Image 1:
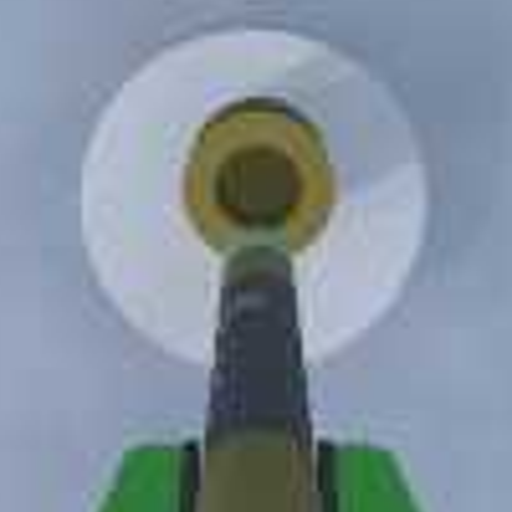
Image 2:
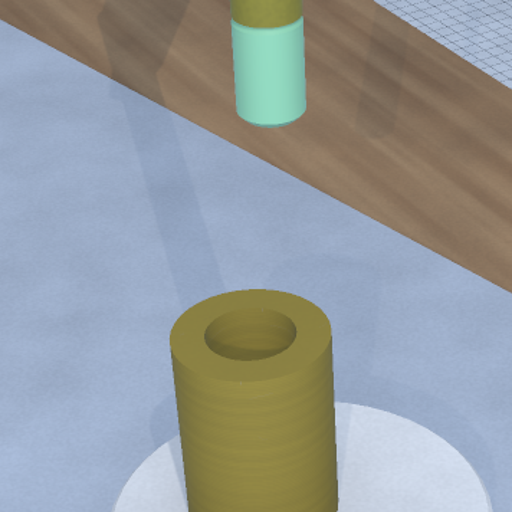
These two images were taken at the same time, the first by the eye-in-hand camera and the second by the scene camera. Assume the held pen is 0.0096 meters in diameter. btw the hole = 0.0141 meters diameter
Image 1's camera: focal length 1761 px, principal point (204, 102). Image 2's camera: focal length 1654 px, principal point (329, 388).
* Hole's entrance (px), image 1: (258, 188)
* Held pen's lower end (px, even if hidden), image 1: (258, 261)
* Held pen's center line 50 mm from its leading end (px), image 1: (258, 339)
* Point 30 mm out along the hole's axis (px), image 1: (258, 214)
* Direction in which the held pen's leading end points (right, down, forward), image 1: [0.03, -0.08, 1.00]
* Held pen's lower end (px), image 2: (271, 114)
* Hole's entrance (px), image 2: (250, 333)
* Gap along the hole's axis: 37.8 mm
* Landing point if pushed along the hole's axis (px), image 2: (285, 338)
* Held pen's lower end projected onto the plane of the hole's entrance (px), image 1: (258, 223)

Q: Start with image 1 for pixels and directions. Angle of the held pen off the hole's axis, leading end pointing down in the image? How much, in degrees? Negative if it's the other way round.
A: -1

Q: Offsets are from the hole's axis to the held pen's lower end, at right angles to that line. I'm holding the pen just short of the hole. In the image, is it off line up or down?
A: down

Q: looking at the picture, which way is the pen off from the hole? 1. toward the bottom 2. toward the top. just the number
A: 1

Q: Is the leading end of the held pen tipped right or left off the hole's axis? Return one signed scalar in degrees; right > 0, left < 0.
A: 0

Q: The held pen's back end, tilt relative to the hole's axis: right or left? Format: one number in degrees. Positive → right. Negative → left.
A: 0

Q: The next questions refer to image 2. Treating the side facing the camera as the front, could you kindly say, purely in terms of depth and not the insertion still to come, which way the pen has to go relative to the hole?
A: Toward the back
